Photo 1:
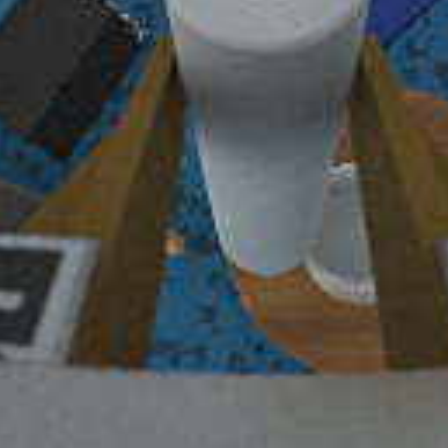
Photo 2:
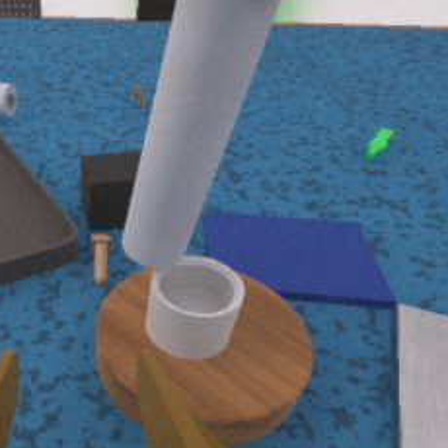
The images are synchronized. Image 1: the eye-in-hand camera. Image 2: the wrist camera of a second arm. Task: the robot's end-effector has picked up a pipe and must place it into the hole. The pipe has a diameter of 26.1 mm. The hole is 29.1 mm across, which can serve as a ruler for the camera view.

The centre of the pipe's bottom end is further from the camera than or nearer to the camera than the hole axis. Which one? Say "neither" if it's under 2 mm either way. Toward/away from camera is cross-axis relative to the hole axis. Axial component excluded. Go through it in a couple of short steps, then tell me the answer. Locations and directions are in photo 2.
Photo 2: lower end at (153, 245), hole at (197, 284)
Photo 1: lower end at (267, 227), hole at (360, 225)
Let g be the gap along the axis, d the offset away from photo 2's camera, and s the offset to the right in photo 2
s ≈ -19.8 mm
In photo 2 it looks 11.7 mm out along the axis: 0.76 g + 0.64 d + 0.05 s = 11.7
In photo 1 it looks 4.3 mm out along the axis: 0.22 g + 0.87 d + 0.44 s = 4.3
Solving: g = 5.2 mm, d = 13.6 mm
Final answer: Further
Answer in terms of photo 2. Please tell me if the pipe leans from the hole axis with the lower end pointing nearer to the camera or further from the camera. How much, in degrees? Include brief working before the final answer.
Lower end at (153, 245)
50 mm back along its center line: (187, 132)
If it were straight, that would be at (169, 125)
The difference has a component of 4.0 px nearer to the camera
At about 1.29 px/mm, that's 4.0 / 1.29 = 3.1 mm
Its top leans asin(3.1 / 50) = 4° that way, so its lower end points further from the camera
Final answer: 4 degrees further
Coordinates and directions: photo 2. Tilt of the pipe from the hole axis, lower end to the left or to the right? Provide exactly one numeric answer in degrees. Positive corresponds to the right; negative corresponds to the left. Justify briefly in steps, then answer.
Lower end at (153, 245)
50 mm back along its center line: (187, 132)
If it were straight, that would be at (169, 125)
The difference has a component of 19.7 px to the right
At about 3.06 px/mm, that's 19.7 / 3.06 = 6.4 mm
Its top leans asin(6.4 / 50) = 7° that way, so its lower end points to the left
Final answer: -7
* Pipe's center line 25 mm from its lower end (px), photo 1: (267, 202)
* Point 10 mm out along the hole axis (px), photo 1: (358, 217)
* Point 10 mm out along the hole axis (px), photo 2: (202, 264)
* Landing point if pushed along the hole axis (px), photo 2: (152, 255)
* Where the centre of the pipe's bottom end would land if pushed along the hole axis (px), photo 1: (270, 231)
